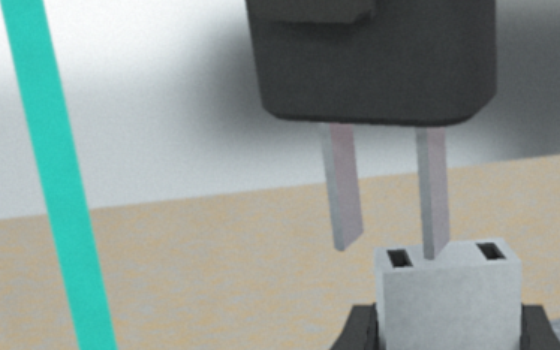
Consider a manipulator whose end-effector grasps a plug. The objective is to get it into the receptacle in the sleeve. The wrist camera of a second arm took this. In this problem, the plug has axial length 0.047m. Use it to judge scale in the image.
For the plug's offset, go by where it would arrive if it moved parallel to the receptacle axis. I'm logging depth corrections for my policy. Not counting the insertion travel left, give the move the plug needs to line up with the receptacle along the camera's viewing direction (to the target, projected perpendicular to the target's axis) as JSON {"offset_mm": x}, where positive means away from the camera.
{"offset_mm": 1.2}
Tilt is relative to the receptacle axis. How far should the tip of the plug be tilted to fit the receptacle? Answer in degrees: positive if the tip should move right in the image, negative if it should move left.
-2°
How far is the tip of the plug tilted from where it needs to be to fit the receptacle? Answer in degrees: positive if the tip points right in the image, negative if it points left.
+2°
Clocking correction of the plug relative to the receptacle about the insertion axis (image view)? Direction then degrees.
CCW 30 deg
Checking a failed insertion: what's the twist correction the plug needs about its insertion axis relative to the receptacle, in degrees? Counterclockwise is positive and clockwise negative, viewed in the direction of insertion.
30°
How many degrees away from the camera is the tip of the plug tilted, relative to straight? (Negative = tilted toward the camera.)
5°
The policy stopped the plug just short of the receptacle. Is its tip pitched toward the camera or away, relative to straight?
Its tip is pitched away from the camera.
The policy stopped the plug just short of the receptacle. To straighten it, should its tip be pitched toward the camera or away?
Its tip should be pitched toward the camera.
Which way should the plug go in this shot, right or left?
It should go right.
